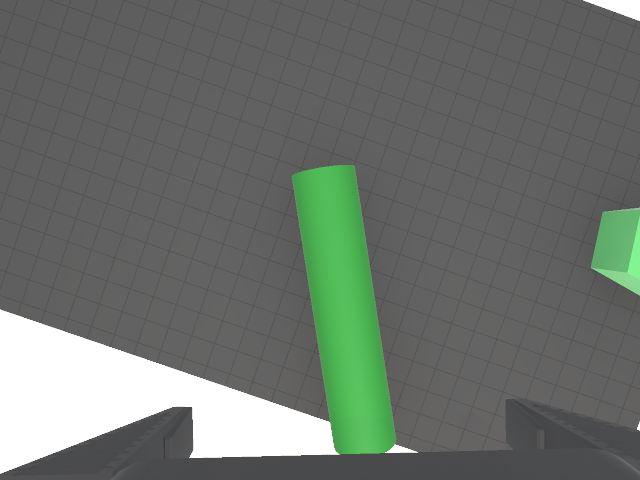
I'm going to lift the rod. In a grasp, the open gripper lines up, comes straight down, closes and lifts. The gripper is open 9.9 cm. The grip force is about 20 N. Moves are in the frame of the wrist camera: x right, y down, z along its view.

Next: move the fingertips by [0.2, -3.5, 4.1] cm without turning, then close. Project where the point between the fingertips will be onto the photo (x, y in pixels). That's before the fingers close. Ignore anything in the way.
[347, 297]

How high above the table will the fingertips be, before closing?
1.3 cm

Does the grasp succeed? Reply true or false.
true

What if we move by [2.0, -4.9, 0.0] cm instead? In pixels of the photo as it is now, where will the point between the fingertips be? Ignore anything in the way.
[414, 271]

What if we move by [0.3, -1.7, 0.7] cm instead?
[356, 364]

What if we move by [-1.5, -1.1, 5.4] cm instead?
[308, 347]

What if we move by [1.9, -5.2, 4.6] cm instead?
[388, 255]
